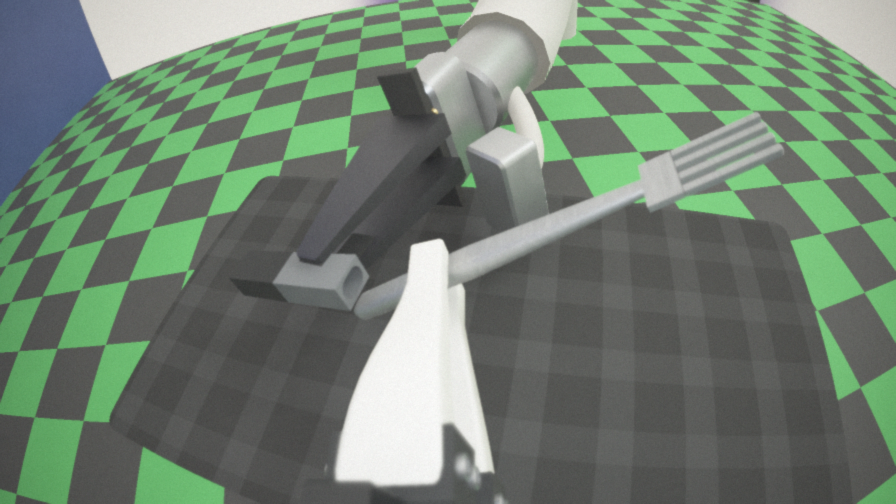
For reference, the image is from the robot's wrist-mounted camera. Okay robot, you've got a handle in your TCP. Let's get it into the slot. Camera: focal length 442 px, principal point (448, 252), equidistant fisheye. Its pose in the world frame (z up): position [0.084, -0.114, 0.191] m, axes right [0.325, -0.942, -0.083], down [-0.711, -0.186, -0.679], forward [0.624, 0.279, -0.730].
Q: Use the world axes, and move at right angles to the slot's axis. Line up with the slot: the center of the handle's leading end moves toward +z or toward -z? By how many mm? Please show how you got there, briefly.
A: Move toward the bottom of the picture ≈ -10.1 mm, along [-0.81, -0.13, -0.58]
Move away from the viewer ≈ -4.4 mm, along [0.59, -0.18, -0.78]
z: -10.1 × -0.58 + -4.4 × -0.78 = 9.3 mm
=> +z, 9.3 mm
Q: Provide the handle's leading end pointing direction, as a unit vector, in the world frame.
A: [-0.13, 0.80, -0.59]
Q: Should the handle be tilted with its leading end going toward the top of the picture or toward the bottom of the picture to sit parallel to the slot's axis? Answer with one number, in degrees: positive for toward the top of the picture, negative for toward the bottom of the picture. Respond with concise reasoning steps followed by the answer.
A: Leading end at (359, 308)
50 mm back along its center line: (453, 269)
If it were straight, that would be at (474, 321)
The difference has a component of 49.1 px toward the top of the picture
At about 2.93 px/mm, that's 49.1 / 2.93 = 16.8 mm
Its back end leans asin(16.8 / 50) = 20° that way, so its leading end points toward the bottom of the picture
=> 20
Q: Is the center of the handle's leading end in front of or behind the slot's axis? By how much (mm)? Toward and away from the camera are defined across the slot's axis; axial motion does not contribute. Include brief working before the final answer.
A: Leading end at (359, 308), slot at (352, 282)
Gap along the axis ≈ 1.3 mm
Pushed straight in, it lands at (357, 308)
Its miss has a component of 6.6 px away from the viewer
Scale that way ≈ 1.51 px/mm
Offset = 6.6 / 1.51 = 4.4 mm
=> behind, 4.4 mm
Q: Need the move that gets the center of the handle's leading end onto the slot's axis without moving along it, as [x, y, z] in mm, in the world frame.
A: [5.5, 2.1, 9.2]
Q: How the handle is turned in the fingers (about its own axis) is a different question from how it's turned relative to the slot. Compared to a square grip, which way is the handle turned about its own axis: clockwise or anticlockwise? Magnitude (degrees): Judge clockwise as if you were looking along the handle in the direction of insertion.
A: clockwise, 2°
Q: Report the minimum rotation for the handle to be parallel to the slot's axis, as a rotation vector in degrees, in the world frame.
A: [23, -2, -7]
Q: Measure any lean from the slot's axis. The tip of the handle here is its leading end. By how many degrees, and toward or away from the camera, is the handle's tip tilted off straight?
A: 15 degrees, away from the camera.
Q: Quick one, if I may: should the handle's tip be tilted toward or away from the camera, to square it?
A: Toward
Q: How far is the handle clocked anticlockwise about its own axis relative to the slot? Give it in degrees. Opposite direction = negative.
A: 0
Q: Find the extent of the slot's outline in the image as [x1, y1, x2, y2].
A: [342, 266, 362, 299]
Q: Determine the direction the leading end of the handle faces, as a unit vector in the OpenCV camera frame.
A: [-0.75, 0.34, 0.57]
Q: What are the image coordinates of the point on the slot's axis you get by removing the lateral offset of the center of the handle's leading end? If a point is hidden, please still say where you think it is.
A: (355, 282)
